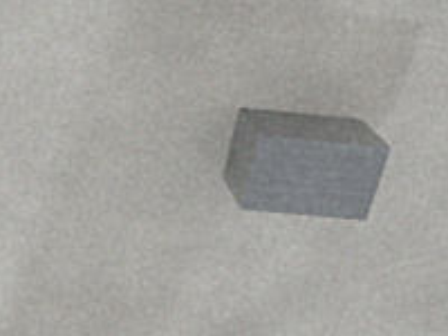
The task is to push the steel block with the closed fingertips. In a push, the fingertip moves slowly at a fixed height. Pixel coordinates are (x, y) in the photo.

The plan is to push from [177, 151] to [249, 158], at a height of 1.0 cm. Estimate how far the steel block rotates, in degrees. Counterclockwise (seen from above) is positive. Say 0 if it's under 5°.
0
